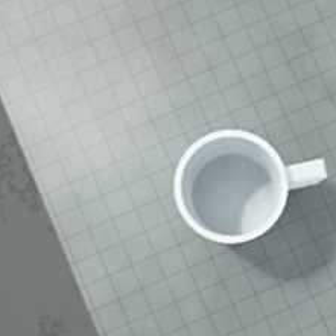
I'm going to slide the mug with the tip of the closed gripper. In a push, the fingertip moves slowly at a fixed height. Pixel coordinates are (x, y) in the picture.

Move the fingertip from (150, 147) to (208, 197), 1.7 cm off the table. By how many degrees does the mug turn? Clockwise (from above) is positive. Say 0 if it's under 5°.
-16
